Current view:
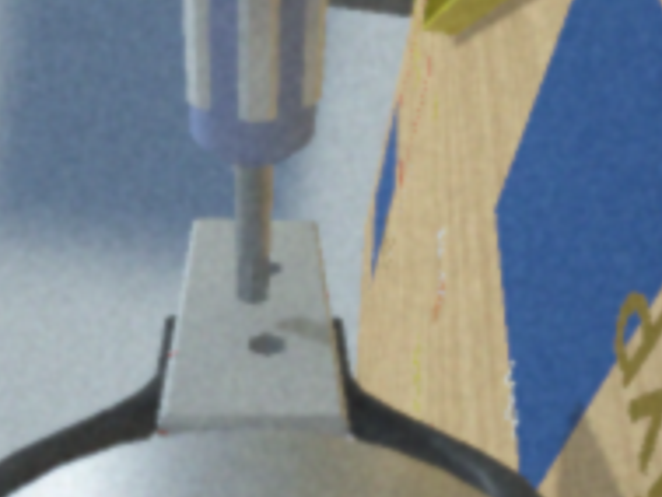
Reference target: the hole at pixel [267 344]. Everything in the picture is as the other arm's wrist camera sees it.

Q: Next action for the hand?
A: Swing the held object's back end 13.3 degrees further from the camera, pivoting on its leading end. Twist it 3.1 degrees anticlockwise, as seen from its back end. Move the held object 2 mm to the right and 10 mm nearer to the camera. Then slide it straight in.
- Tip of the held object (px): x=253, y=294
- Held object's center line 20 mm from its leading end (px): x=253, y=198
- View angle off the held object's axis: 47.4 degrees
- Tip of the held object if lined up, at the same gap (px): x=267, y=326
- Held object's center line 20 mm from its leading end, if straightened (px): x=254, y=184
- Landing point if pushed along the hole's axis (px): x=252, y=312
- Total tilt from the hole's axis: 13.3 degrees
